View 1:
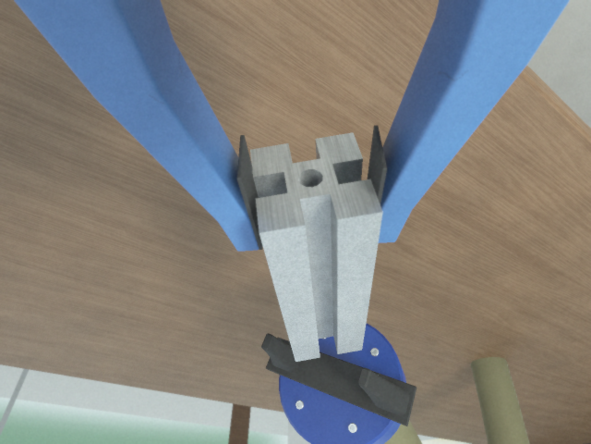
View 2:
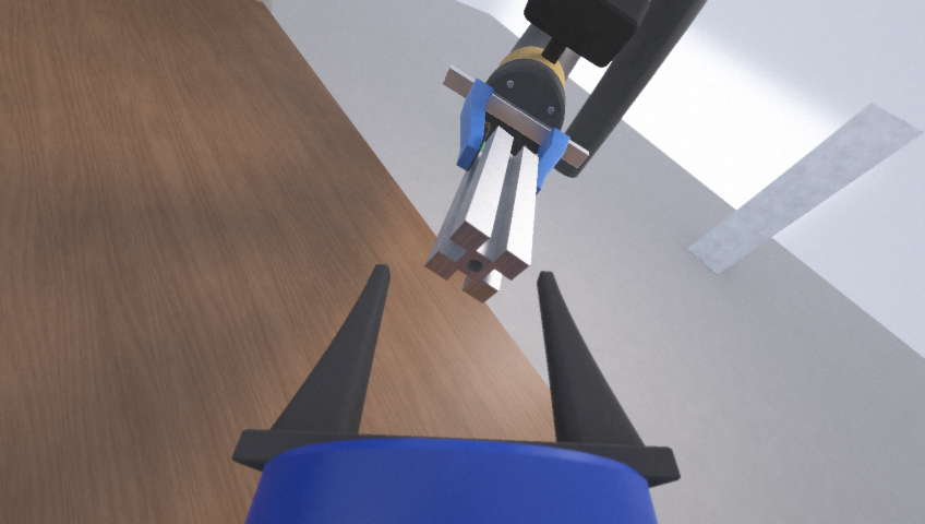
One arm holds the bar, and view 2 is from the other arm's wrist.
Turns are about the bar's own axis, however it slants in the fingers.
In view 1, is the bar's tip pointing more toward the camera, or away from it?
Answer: Away
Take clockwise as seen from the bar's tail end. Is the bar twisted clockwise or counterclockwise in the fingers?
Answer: Counterclockwise
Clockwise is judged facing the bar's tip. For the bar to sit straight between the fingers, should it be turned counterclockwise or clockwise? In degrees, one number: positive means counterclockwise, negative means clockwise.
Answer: 7
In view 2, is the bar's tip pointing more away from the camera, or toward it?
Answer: Toward
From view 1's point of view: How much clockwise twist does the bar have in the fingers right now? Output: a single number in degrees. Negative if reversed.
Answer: -7
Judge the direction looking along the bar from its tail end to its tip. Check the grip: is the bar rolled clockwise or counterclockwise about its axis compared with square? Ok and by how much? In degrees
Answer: 7° counterclockwise
